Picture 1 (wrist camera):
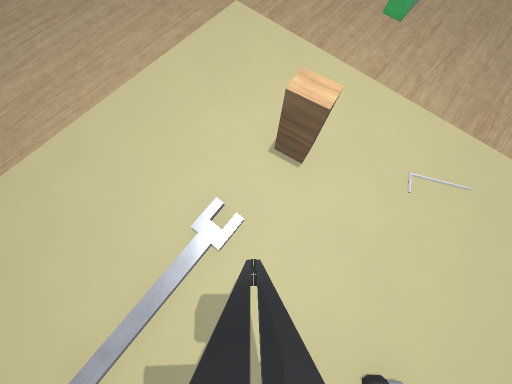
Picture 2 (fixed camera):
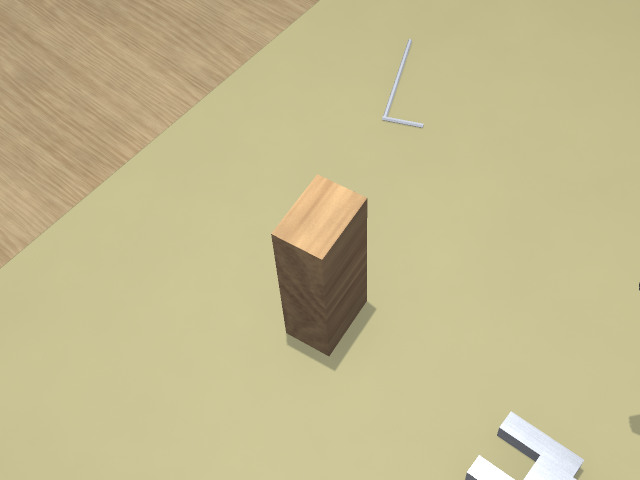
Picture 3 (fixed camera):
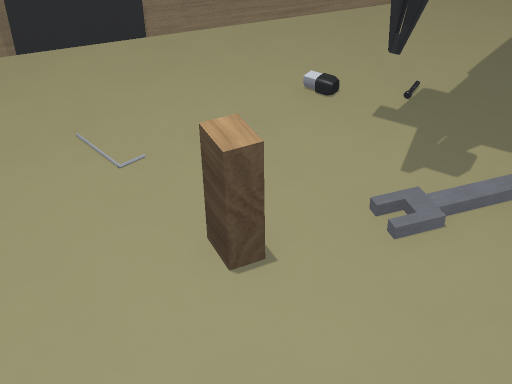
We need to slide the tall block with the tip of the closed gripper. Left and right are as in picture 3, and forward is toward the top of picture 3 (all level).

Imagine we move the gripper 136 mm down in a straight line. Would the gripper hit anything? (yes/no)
yes
